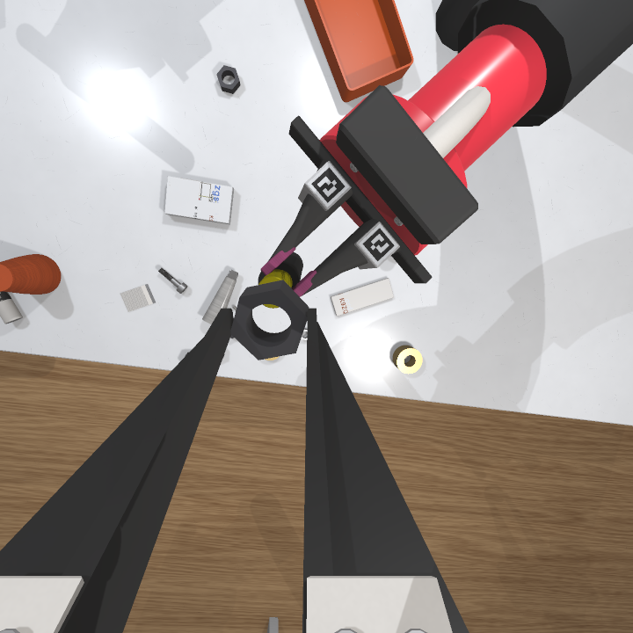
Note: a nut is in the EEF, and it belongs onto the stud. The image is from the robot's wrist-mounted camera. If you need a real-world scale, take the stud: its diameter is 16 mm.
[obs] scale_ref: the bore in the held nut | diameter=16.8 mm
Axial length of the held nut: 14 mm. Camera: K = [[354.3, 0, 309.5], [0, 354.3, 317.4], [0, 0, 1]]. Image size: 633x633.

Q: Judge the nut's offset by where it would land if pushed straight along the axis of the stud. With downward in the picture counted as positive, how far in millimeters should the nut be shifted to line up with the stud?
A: -4.0 mm
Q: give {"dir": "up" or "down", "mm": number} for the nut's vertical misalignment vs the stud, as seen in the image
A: {"dir": "down", "mm": 4.0}
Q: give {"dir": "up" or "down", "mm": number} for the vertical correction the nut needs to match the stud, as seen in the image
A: {"dir": "up", "mm": 4.0}
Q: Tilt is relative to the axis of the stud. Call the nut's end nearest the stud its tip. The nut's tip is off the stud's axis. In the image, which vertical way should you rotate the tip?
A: Down
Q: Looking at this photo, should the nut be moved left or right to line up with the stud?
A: It should be moved left.
